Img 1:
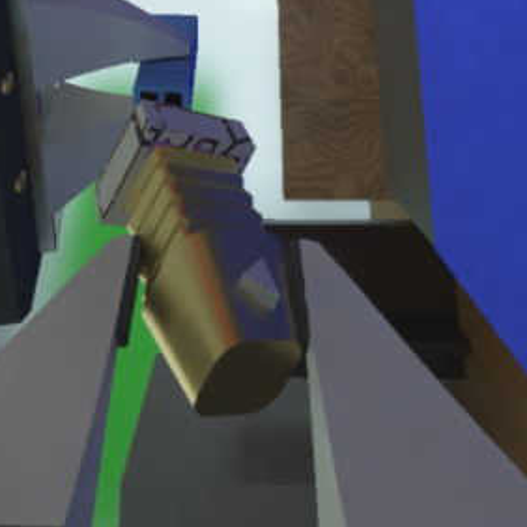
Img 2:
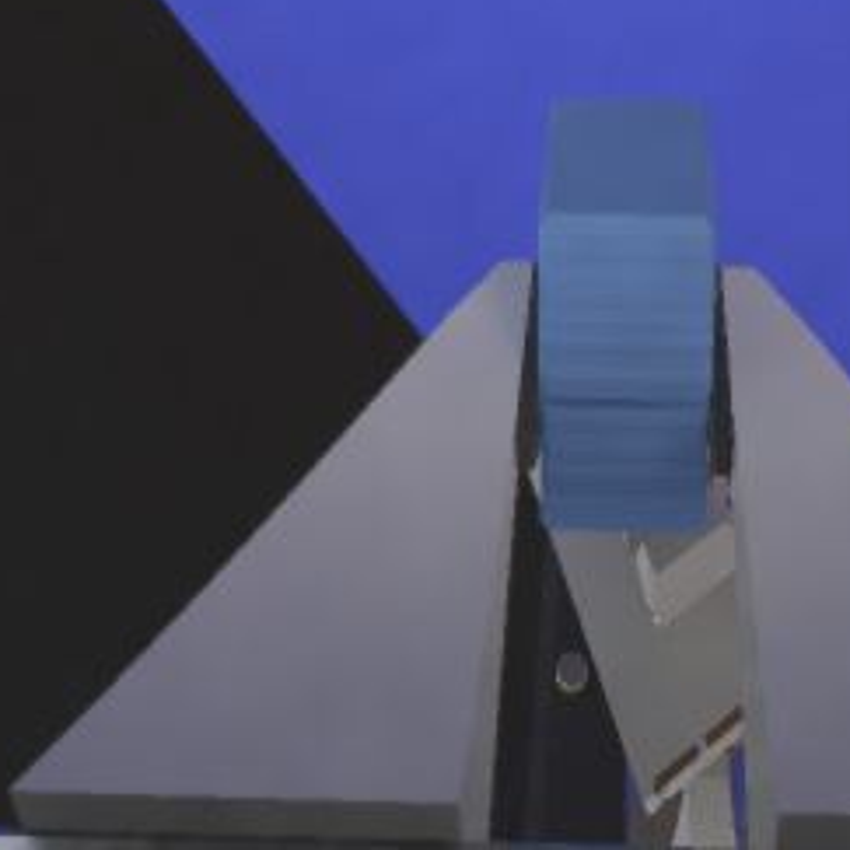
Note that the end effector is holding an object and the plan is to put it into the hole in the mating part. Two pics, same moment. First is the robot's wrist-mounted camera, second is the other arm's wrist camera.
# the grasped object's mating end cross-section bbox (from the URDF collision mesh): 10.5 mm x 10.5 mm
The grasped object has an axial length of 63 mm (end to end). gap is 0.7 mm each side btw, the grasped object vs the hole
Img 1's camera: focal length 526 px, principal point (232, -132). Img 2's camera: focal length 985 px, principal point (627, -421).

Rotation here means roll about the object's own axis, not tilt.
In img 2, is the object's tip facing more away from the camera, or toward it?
toward
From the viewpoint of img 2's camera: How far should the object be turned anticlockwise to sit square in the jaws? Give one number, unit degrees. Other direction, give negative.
-27
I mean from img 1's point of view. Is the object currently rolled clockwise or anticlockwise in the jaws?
clockwise
